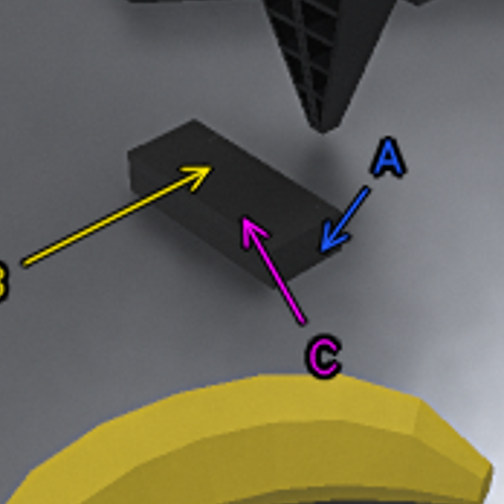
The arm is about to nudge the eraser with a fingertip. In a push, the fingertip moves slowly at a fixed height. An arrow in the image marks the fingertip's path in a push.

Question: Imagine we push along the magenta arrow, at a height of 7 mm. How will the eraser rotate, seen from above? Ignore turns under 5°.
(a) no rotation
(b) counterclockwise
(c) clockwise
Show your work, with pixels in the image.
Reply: The push goes from (302, 321) to (245, 220).
In the image, it goes mostly up.
The center of mass is at (232, 200).
The push's line passes through the center of mass.
Pushing up, through the center of mass, slides it with almost no turn.
Answer: a
